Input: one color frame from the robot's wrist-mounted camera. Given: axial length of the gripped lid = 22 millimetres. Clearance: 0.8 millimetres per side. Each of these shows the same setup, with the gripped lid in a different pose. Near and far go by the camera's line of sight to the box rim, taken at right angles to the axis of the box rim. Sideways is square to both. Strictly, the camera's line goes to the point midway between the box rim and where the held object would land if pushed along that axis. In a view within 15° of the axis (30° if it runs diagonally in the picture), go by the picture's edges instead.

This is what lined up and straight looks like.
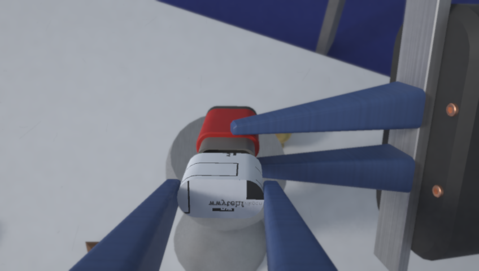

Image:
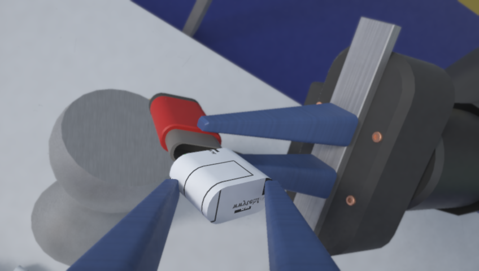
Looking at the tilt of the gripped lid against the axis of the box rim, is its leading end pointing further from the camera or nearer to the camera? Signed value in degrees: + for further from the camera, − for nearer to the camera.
-13
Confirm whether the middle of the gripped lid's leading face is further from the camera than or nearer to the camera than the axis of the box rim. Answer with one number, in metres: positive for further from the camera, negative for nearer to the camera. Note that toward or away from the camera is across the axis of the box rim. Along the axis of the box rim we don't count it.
-0.0035
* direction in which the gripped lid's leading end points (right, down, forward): [-0.61, -0.40, 0.69]

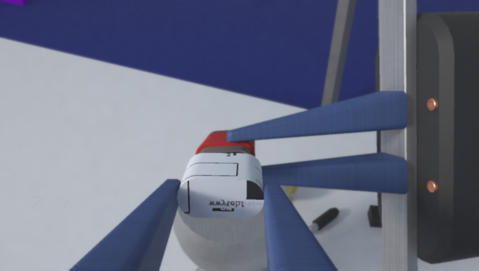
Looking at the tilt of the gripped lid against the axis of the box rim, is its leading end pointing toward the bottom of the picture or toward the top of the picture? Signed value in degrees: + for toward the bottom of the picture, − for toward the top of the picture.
-11
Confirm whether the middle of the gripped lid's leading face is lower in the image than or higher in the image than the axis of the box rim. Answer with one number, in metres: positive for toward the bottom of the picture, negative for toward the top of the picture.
-0.0006
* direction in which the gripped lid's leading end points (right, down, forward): [0.01, -0.31, 0.95]
